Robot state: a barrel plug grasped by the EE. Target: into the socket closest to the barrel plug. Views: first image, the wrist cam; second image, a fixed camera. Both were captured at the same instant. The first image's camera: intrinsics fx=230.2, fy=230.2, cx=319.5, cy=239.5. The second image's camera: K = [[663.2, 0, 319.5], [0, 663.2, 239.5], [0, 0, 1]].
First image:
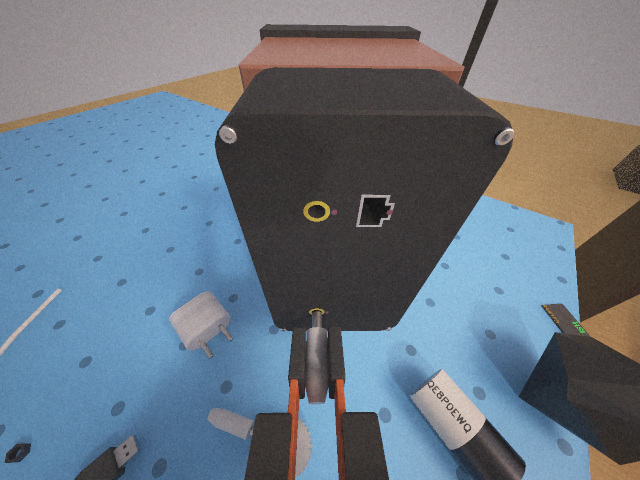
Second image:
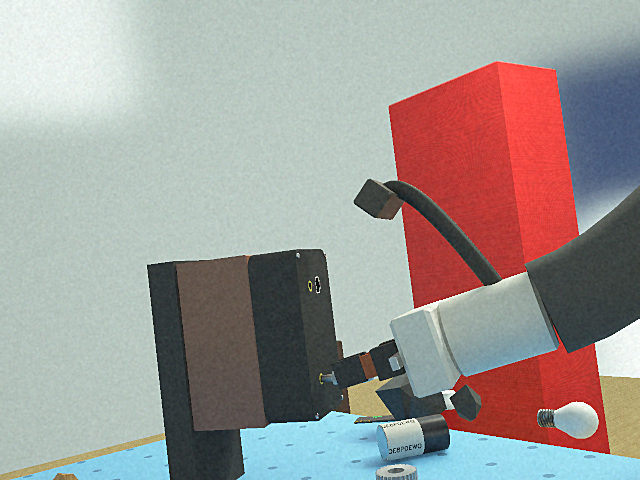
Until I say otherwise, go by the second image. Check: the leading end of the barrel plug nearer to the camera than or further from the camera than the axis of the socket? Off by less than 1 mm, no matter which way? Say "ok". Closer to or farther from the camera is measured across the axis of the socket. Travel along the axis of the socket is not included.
ok

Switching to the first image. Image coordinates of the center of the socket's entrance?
(316, 312)

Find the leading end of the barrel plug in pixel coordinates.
(316, 312)

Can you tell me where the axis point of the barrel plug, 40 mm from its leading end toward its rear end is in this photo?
(316, 394)

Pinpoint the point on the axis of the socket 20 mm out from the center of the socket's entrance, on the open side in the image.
(316, 348)

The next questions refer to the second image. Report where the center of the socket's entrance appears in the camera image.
(321, 378)

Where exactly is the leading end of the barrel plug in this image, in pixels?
(321, 378)

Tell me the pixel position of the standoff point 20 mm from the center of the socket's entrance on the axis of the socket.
(344, 377)

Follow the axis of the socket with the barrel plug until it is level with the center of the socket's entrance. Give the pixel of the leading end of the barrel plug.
(321, 378)

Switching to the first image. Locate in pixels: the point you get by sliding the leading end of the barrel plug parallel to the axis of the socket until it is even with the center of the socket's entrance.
(316, 311)
